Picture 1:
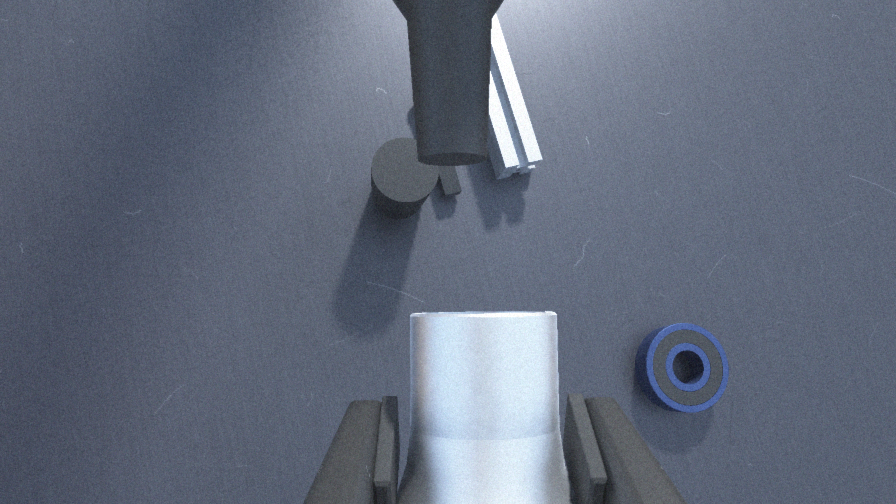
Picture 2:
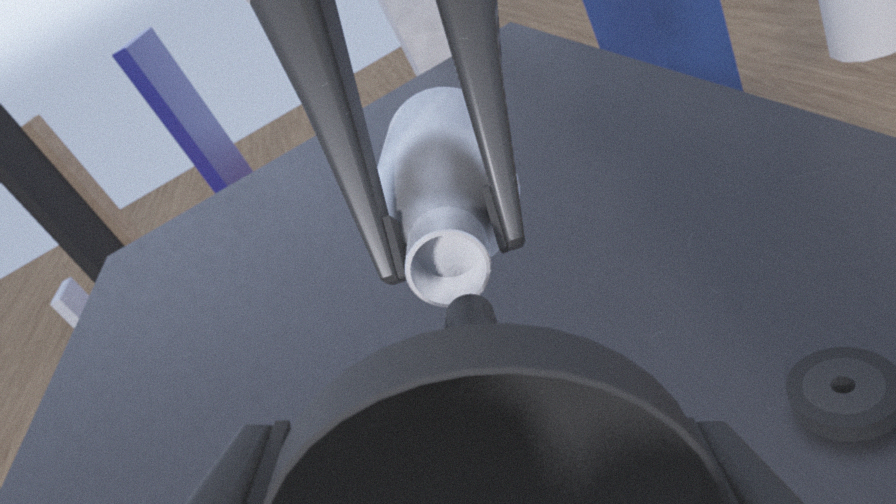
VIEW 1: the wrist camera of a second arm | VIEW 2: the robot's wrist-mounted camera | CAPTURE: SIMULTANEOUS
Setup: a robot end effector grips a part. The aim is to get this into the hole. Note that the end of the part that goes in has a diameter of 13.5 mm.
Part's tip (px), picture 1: (452,159)
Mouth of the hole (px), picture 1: (482,312)
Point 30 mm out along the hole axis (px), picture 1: (479,117)
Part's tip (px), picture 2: (470,315)
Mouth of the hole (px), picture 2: (448,270)
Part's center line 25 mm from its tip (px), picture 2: (476,378)
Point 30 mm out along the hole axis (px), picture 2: (450,330)
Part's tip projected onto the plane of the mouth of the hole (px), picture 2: (466,269)
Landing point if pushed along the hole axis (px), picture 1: (454,312)
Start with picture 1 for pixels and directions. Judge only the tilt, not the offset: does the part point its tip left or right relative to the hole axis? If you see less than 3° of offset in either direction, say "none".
none
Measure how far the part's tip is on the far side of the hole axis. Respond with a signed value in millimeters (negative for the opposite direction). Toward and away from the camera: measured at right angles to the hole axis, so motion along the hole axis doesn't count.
1.0
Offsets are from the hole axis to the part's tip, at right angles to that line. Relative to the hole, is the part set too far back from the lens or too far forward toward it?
Too far back from the lens, 1.0 mm.
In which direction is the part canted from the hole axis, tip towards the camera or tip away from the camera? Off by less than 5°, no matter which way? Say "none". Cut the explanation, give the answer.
none
